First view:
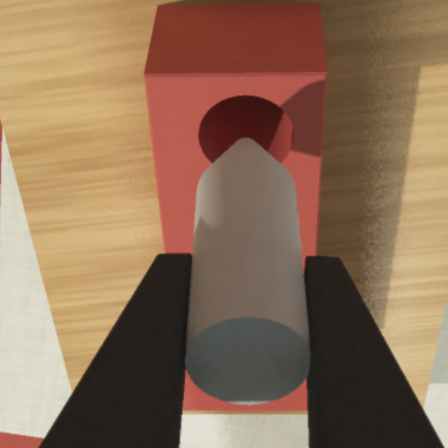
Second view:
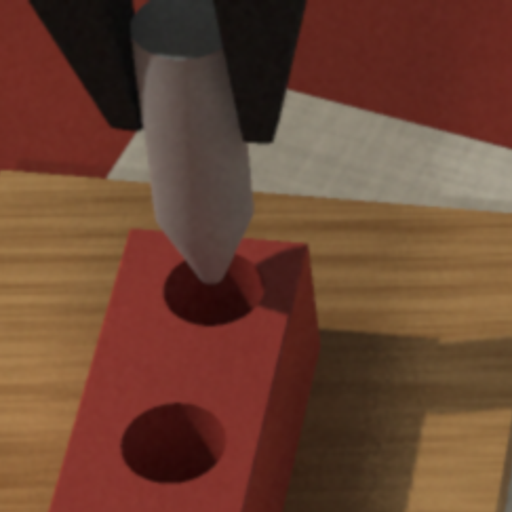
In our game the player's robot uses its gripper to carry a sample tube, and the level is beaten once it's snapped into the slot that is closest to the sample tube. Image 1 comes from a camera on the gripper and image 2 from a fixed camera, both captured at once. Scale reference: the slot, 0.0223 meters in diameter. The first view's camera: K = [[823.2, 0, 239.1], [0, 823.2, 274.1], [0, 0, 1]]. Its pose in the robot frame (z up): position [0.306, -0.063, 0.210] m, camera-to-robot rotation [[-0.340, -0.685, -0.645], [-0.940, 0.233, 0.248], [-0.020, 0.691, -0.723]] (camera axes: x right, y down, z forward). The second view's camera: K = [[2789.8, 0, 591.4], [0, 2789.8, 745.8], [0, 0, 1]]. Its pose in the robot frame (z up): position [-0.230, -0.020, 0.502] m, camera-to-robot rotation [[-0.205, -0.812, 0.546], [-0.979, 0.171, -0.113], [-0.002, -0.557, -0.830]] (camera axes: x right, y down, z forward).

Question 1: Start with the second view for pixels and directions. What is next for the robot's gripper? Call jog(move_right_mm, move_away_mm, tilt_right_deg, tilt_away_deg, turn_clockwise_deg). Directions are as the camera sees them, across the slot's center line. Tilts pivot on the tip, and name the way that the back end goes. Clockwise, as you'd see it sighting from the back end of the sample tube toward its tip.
jog(0.0, 0.1, -2, -3, 0)
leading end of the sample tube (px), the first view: (245, 147)
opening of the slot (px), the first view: (245, 136)
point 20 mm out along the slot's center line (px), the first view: (244, 189)
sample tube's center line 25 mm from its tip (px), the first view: (246, 212)
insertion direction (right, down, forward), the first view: [0.02, -0.69, 0.72]
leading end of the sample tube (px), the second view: (211, 275)
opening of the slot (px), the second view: (213, 288)
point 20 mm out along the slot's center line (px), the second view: (203, 223)
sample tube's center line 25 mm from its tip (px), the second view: (201, 188)
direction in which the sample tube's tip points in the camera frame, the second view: [-0.03, 0.60, 0.80]
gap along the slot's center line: 4 mm
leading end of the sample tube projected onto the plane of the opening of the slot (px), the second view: (213, 288)
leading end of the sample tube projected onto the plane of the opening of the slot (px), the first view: (246, 137)

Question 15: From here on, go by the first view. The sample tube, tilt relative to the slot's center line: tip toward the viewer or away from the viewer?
away

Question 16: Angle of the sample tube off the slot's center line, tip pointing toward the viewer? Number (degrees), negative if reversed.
-3

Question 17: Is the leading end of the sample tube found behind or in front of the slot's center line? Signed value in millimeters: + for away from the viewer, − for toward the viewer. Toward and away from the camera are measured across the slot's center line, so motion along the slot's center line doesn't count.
0
